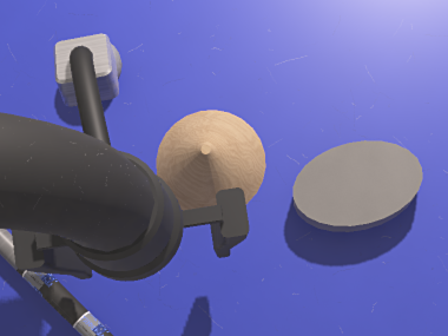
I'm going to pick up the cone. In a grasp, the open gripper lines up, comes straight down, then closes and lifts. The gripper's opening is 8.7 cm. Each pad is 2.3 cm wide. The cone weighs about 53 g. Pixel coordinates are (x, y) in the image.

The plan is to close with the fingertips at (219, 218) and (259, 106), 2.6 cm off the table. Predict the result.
It slips out as the fingers close.
